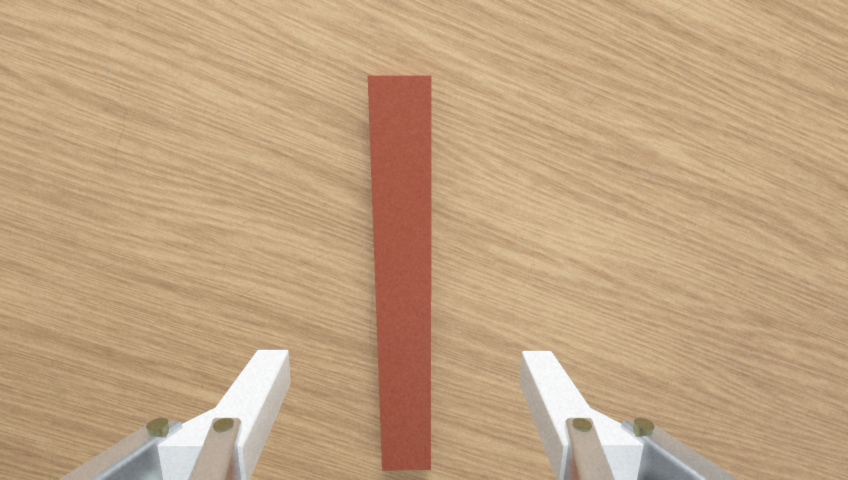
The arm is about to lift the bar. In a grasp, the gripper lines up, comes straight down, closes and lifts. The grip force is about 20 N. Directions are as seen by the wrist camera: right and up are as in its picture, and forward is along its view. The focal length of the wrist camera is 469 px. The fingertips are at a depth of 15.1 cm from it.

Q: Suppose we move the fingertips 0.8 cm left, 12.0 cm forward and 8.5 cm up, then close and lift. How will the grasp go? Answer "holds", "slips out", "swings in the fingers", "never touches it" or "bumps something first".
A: never touches it

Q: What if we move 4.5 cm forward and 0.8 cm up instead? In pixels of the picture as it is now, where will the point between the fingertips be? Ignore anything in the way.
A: (410, 319)

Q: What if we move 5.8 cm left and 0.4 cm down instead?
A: (225, 379)

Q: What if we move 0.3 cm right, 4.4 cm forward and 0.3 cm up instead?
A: (417, 332)

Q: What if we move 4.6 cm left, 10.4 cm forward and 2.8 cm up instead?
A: (328, 263)
